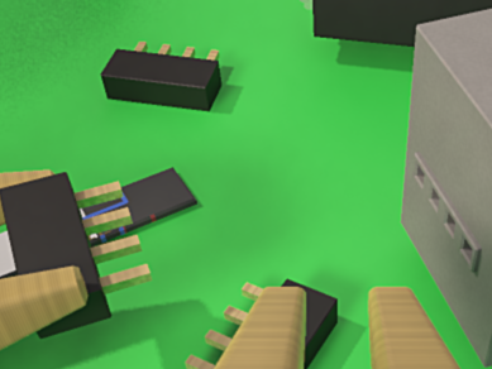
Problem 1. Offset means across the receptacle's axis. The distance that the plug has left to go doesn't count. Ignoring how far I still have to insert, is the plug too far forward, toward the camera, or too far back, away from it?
It's too far back.

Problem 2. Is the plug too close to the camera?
No.

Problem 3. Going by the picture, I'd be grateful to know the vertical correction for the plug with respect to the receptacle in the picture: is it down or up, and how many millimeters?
Down, 12.5 mm

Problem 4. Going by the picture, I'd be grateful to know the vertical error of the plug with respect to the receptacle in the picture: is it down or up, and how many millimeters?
Up, 12.5 mm

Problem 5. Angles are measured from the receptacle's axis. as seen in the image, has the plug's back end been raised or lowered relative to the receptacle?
it's been lowered.

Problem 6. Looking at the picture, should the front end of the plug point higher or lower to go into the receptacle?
lower

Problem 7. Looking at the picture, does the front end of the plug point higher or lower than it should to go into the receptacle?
higher
